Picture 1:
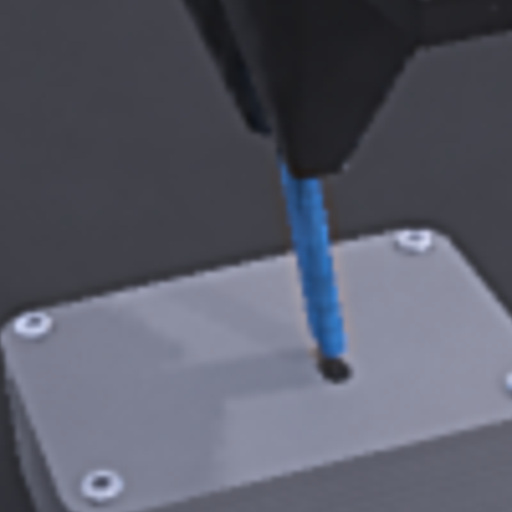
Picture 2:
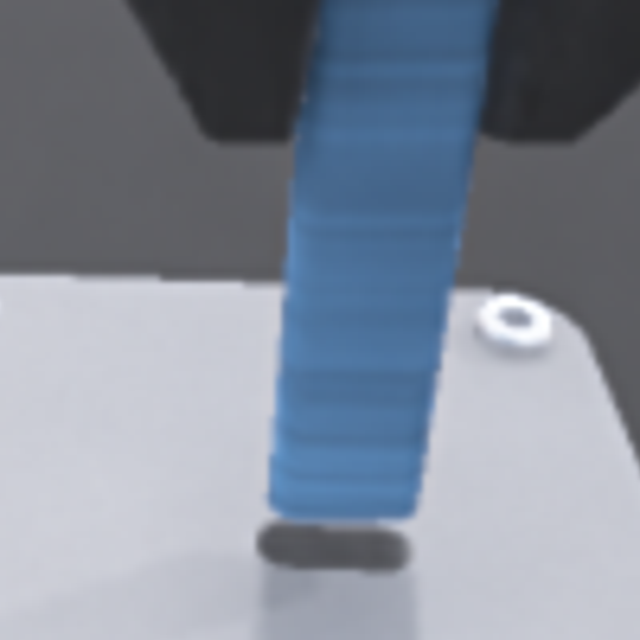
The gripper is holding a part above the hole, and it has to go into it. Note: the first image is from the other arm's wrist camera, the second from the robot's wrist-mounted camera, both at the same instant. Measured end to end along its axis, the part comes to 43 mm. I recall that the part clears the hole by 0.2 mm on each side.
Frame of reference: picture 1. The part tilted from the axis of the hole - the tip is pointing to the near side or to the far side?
Near side
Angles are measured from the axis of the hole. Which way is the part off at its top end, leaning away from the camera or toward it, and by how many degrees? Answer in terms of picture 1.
Away from the camera, 2.1°
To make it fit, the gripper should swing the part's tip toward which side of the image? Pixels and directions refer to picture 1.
Left
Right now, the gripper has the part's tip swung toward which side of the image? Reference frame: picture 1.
Right
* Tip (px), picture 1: [328, 339]
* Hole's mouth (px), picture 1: [329, 362]
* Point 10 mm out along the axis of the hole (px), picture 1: [327, 304]
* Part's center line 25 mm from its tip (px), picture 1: [301, 185]
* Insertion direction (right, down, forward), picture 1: [0.01, 0.74, 0.68]
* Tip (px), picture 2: [342, 500]
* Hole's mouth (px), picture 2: [333, 545]
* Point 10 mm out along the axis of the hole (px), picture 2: [355, 428]
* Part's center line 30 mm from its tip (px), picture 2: [386, 127]
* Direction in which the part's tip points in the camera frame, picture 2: [0.08, 0.78, 0.62]
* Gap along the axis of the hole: 4 mm
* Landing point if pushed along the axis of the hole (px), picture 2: [333, 546]
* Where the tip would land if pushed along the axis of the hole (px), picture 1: [329, 362]
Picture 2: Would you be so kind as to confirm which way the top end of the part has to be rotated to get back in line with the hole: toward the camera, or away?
Away
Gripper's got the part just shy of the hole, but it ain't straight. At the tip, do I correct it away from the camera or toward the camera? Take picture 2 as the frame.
Toward
